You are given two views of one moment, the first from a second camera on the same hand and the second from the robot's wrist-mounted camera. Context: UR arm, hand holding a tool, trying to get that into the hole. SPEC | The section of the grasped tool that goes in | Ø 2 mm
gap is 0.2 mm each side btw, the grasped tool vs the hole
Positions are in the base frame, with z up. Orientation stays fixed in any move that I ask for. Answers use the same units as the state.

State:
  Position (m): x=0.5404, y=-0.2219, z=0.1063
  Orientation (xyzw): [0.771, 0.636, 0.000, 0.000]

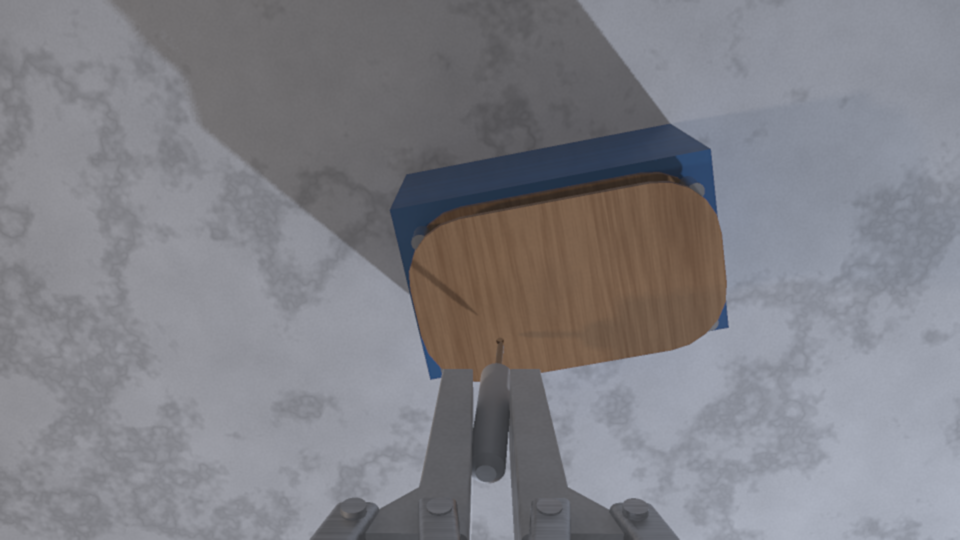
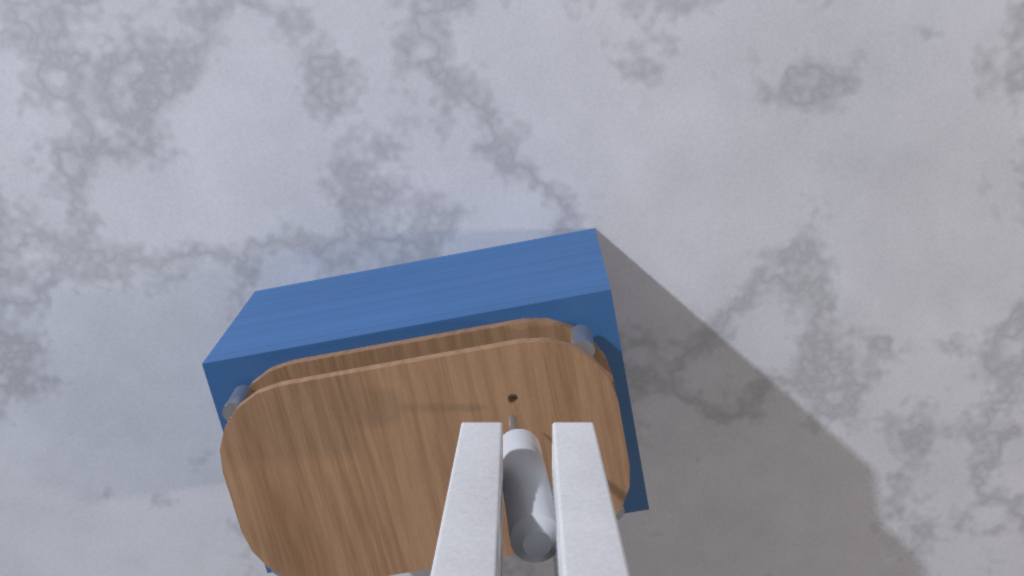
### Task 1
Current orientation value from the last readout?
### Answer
[0.771, 0.636, 0.000, 0.000]

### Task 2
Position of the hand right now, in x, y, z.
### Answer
x=0.5404, y=-0.2219, z=0.1063
